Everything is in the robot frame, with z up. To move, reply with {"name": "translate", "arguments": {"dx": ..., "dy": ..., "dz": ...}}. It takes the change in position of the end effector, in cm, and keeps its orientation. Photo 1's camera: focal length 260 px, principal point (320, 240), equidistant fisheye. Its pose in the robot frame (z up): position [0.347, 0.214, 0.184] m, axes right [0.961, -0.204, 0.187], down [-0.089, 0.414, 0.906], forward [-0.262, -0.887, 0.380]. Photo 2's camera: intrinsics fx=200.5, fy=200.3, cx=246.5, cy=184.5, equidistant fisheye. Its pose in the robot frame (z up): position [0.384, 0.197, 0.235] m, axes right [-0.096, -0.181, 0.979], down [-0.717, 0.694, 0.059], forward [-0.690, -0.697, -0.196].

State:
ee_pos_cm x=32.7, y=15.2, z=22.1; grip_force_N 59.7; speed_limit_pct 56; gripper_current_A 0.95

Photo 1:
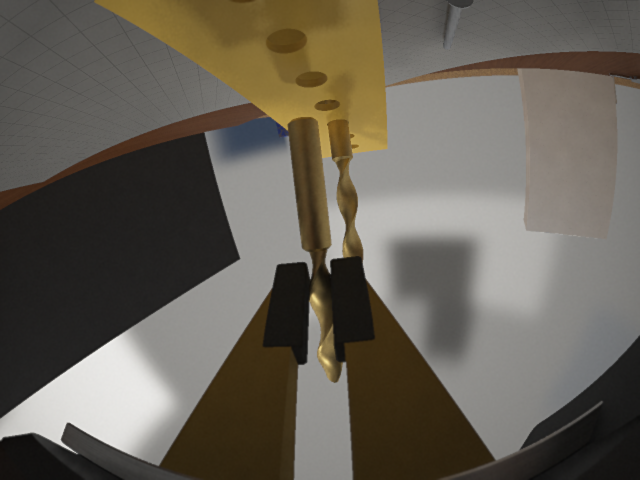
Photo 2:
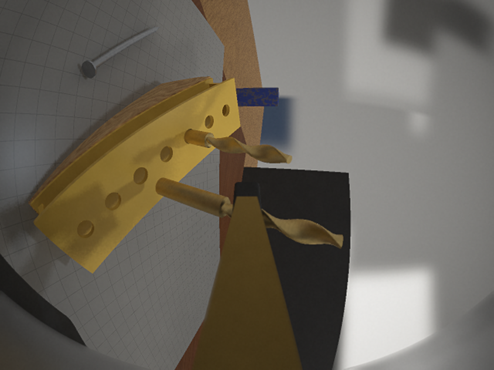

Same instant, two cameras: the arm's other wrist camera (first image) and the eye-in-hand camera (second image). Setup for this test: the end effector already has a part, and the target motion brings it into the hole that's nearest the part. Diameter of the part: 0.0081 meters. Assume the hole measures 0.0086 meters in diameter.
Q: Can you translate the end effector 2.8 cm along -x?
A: {"name": "translate", "arguments": {"dx": -2.8, "dy": 0.0, "dz": 0.0}}
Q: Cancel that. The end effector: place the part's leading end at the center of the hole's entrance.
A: {"name": "translate", "arguments": {"dx": 0.4, "dy": -0.1, "dz": -1.1}}
